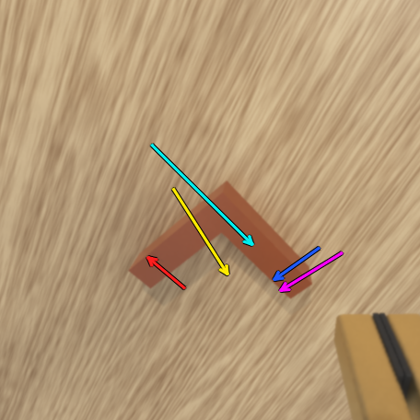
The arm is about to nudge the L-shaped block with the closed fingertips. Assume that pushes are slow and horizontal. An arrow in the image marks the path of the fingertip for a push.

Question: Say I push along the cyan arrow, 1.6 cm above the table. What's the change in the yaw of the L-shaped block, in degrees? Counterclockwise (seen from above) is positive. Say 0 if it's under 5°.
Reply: -40
